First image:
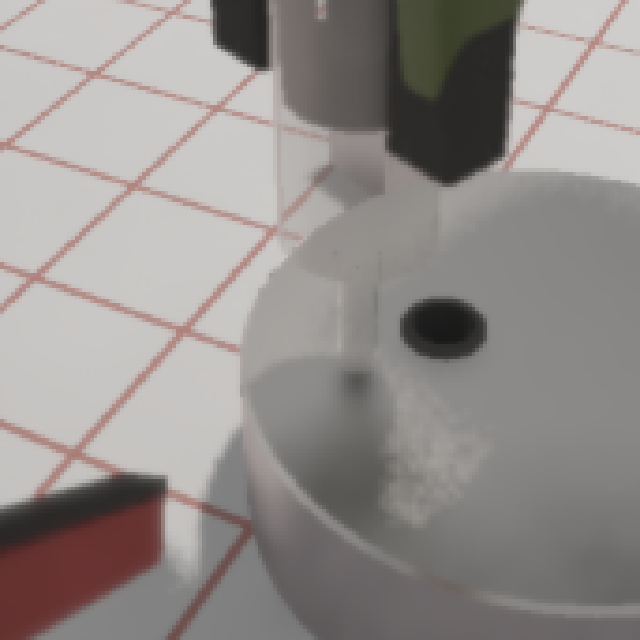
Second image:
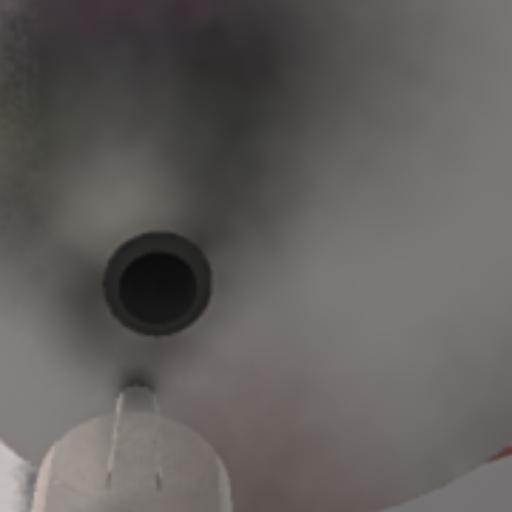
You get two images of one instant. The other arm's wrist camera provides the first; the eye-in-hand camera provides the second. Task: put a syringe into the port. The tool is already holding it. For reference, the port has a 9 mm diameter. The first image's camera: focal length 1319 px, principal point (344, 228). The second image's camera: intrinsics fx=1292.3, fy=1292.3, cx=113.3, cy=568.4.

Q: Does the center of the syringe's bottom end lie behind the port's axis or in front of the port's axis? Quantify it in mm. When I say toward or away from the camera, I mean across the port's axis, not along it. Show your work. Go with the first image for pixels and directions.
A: The first image: tip at (357, 361), port at (443, 323)
The second image: tip at (137, 403), port at (157, 288)
Let g be the gap along the axis, d the offset away from the first image's camera, and s the offset to the right in the first image
s ≈ -12.0 mm
In the first image it looks -6.1 mm out along the axis: 0.75 g + 0.66 d + 0.03 s = -6.1
In the second image it looks 13.4 mm out along the axis: 0.42 g - 0.69 d - 0.59 s = 13.4
Solving: g = 0.3 mm, d = -9.0 mm
=> 9.0 mm in front
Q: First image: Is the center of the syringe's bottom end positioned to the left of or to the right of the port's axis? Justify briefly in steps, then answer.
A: Tip at (357, 361), port at (443, 323)
Gap along the axis ≈ 0.3 mm
Pushed straight in, it lands at (357, 363)
Its miss has a component of 85.2 px to the left
Scale that way ≈ 7.07 px/mm
Offset = 85.2 / 7.07 = 12.1 mm
=> Left
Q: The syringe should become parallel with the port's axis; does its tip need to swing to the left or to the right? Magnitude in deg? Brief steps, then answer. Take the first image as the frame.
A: Tip at (357, 361)
50 mm back along its center line: (360, 36)
If it were straight, that would be at (359, 46)
The difference has a component of 0.0 px to the left
At about 8.57 px/mm, that's 0.0 / 8.57 = 0.0 mm
Its back end leans asin(0.0 / 50) = 0° that way
=> 0°
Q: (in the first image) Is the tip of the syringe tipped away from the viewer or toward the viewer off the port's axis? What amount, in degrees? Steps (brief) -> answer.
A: If it were straight, the syringe would be seen about 46° from end-on
It's seen about 50° from end-on
Its back end leans 50 - 46 = 4° away from the viewer, so its tip points toward the viewer
=> 4° toward
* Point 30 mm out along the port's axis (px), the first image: (454, 151)
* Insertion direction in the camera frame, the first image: [0.00, 0.79, 0.61]
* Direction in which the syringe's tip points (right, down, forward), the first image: [0.00, 0.82, 0.57]
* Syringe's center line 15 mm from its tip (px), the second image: (134, 466)
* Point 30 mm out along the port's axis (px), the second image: (166, 424)
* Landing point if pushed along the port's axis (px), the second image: (137, 402)
